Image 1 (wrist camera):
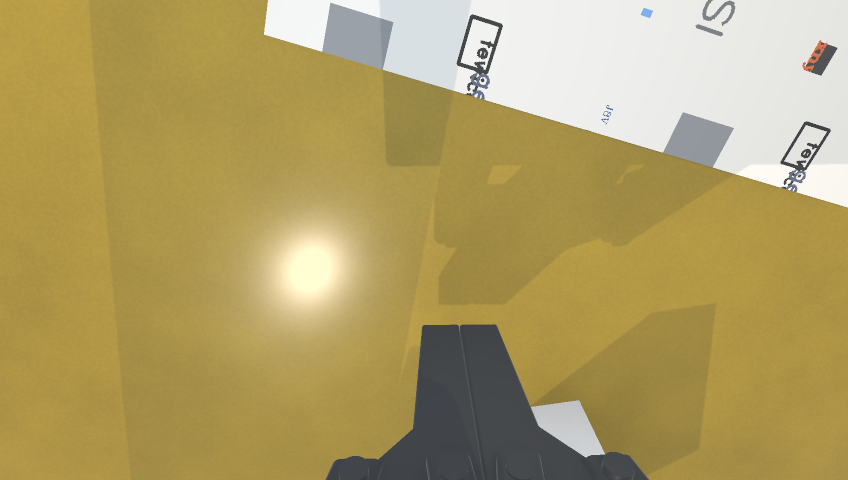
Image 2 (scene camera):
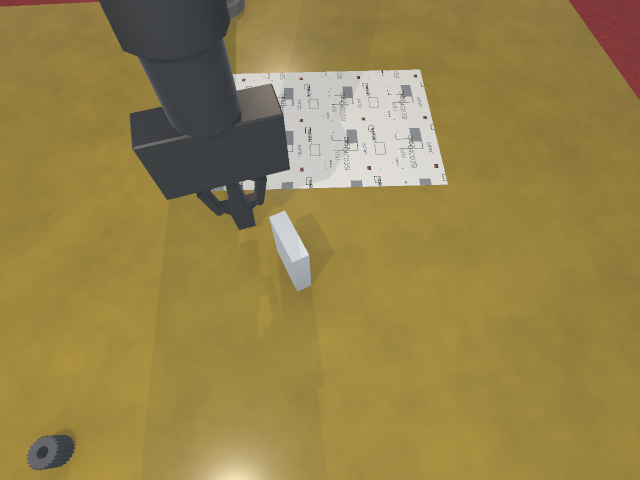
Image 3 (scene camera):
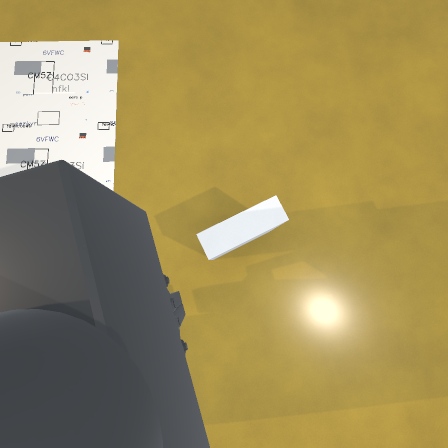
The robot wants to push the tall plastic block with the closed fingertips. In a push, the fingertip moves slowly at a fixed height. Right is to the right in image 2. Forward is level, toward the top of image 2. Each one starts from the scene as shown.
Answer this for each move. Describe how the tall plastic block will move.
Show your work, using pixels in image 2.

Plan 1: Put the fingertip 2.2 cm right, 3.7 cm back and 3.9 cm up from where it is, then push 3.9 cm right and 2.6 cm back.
Center of mass: [291, 253]
Path: [258, 237] to [299, 262]
The push is 5.2 cm up, and the edge of the base is 0.9 cm past the center of mass.
Tipping takes table friction over about 0.2, and most tables have more.
Answer: It starts to tip over.

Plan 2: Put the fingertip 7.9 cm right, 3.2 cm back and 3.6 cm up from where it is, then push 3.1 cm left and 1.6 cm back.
Center of mass: [291, 253]
Path: [318, 233] to [285, 248]
The push is 5.0 cm up, and the edge of the base is 0.8 cm past the center of mass.
Tipping takes table friction over about 0.2, and most tables have more.
Answer: It starts to tip over.
